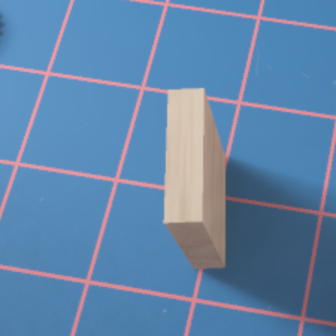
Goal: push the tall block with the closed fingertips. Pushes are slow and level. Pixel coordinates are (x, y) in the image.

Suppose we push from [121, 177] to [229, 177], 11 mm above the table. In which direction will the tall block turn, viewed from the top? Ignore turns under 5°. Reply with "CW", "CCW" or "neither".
CW
